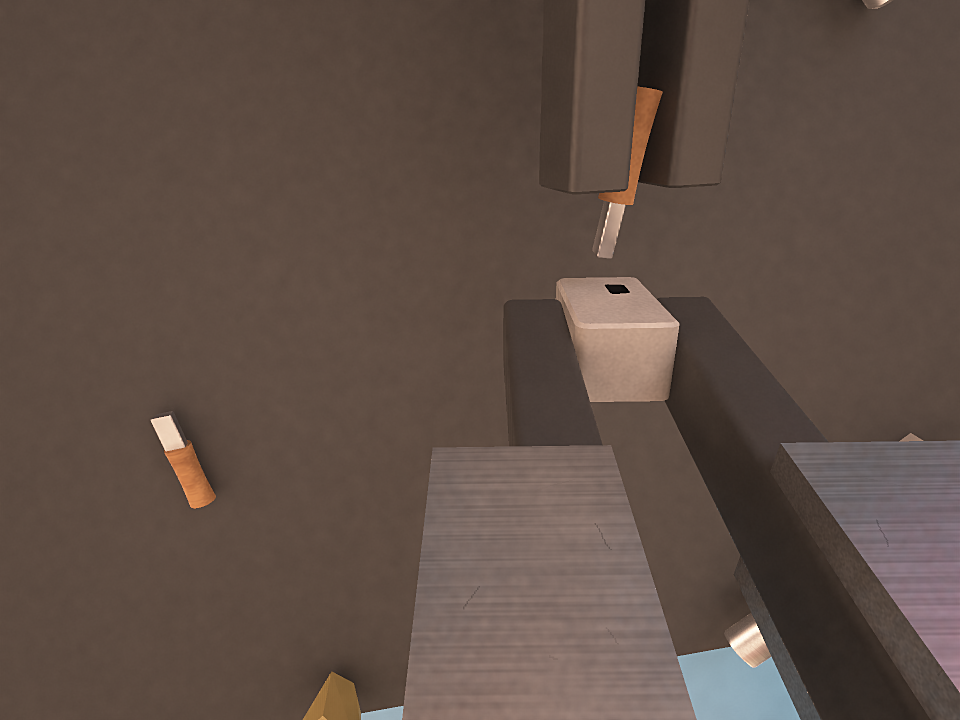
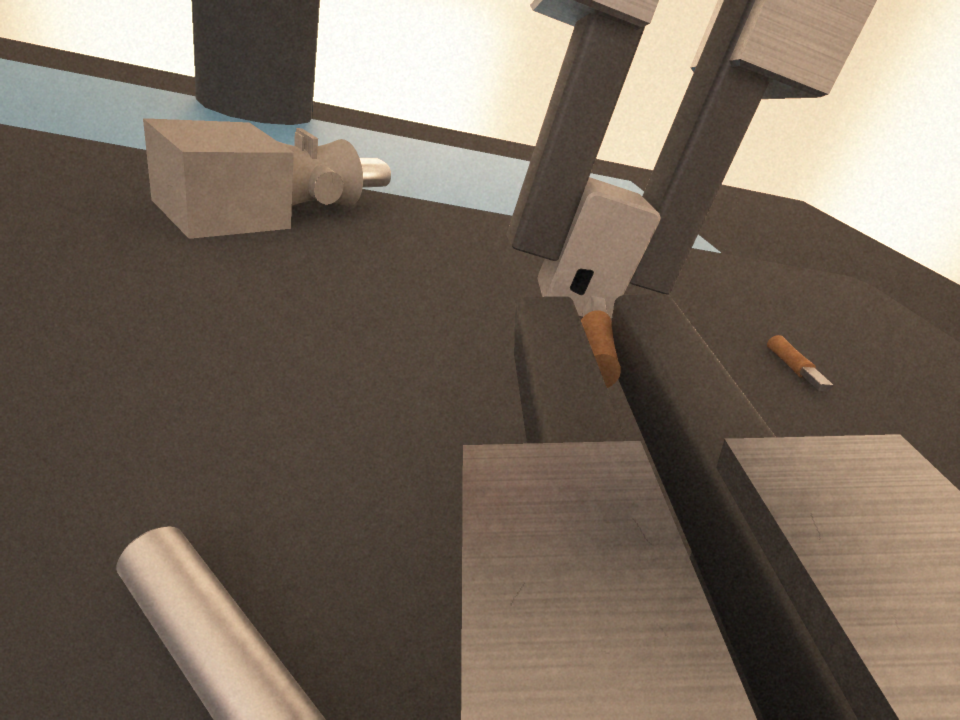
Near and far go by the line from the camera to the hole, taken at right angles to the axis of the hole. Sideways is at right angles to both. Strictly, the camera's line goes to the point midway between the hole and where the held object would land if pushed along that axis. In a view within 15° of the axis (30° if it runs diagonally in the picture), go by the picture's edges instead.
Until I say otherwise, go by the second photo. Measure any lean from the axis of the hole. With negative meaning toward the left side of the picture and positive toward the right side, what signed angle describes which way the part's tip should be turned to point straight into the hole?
-7°
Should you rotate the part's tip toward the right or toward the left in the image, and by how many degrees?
Toward the left, 7°
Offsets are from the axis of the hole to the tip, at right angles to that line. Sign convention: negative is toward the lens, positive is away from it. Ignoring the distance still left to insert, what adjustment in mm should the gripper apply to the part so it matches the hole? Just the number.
-4
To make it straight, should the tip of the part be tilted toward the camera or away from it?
The tip should be tilted 7° toward the camera.
